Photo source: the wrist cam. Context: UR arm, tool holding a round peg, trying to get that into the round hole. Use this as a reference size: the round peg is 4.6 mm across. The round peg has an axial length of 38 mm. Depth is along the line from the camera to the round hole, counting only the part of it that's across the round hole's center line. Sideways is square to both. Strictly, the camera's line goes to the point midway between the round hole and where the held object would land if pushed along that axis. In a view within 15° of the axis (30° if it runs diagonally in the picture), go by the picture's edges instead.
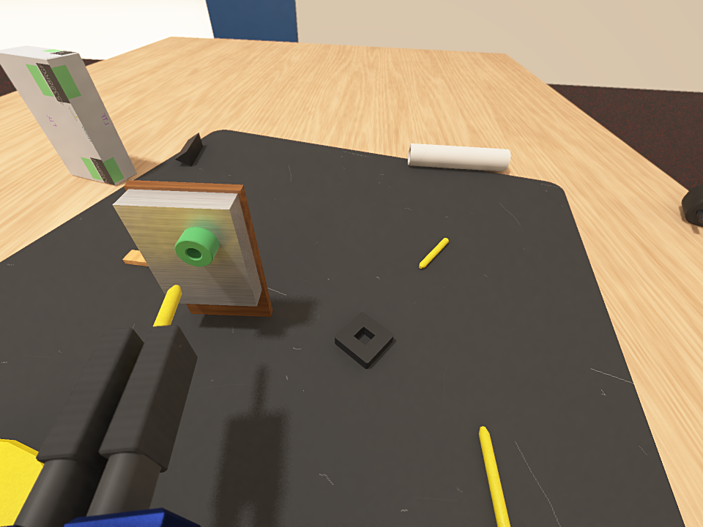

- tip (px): (177, 287)
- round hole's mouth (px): (193, 254)
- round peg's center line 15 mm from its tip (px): (163, 321)
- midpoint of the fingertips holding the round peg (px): (154, 344)
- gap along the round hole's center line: 16.4 mm
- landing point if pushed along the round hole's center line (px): (194, 256)
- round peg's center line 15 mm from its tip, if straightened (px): (157, 321)

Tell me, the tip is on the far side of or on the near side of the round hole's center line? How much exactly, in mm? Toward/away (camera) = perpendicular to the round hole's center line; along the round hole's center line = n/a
far side, 0.9 mm

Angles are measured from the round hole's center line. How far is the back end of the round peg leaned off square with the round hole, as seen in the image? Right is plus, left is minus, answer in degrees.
6°

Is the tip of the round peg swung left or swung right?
It's swung left.

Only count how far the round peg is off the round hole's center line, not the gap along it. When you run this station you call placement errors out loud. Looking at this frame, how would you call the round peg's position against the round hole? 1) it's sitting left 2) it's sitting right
2

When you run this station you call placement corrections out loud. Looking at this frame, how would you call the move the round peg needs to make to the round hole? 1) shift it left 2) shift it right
1
